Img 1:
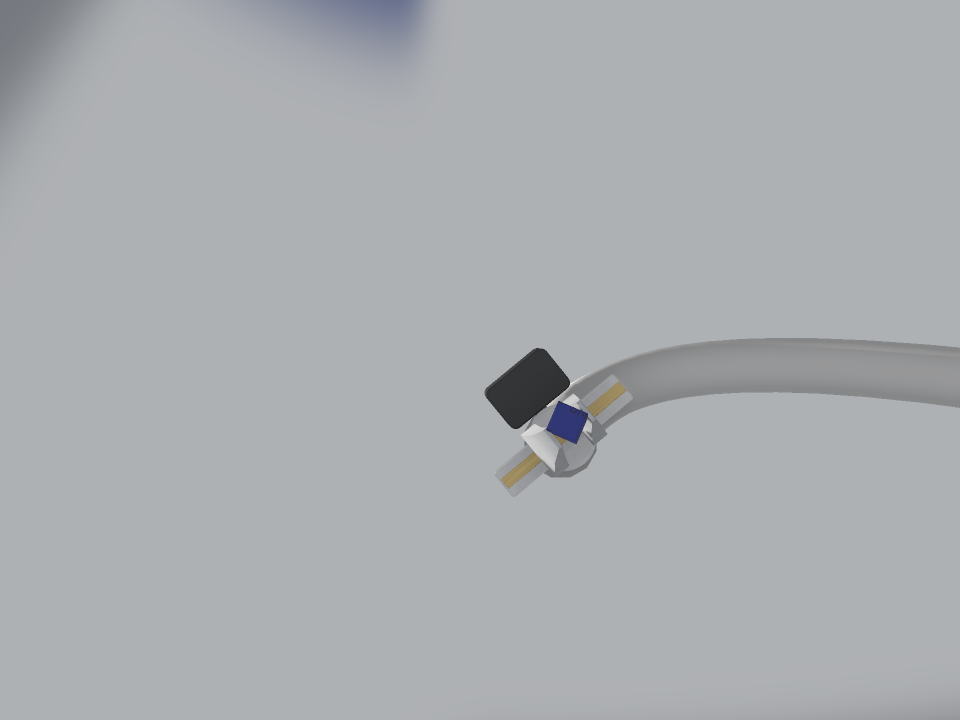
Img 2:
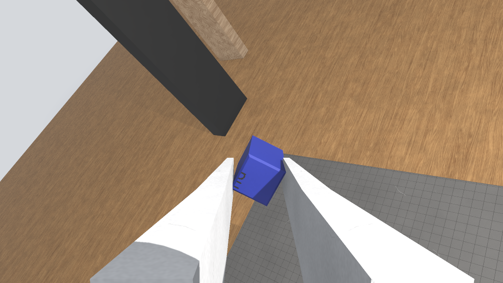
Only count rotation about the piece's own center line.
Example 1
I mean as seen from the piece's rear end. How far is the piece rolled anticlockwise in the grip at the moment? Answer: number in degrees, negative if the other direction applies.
-27
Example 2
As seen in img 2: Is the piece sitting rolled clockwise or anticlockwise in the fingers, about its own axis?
Clockwise
